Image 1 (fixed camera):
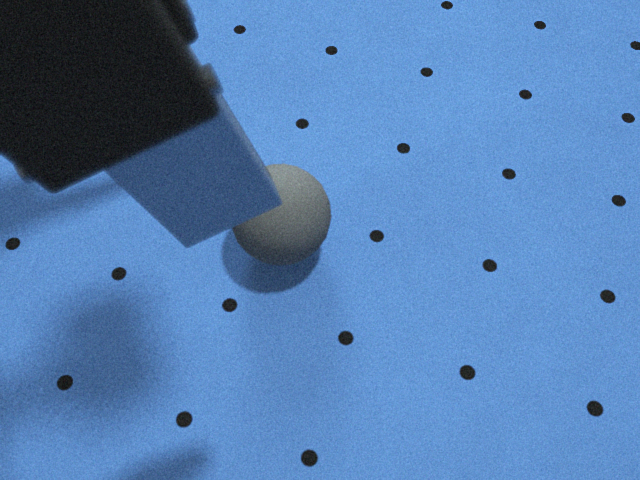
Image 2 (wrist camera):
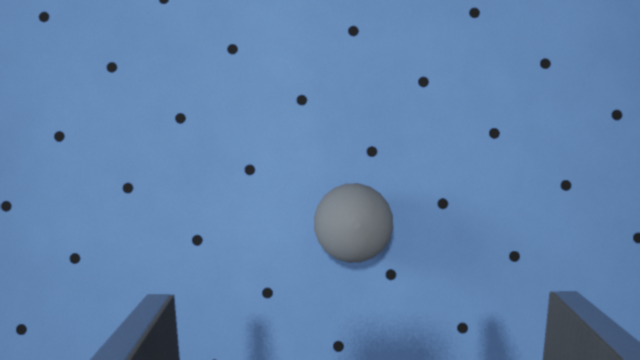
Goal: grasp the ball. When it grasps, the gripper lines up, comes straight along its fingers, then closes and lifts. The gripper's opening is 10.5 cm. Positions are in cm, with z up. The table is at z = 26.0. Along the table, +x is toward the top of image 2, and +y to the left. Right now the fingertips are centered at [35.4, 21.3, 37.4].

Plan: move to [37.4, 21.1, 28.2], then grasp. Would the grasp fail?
No.

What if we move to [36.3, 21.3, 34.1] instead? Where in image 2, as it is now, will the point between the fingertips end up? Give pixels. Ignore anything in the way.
[353, 278]

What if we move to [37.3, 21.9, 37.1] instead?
[340, 262]

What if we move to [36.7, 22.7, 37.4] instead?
[312, 282]

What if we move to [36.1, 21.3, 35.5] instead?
[356, 291]
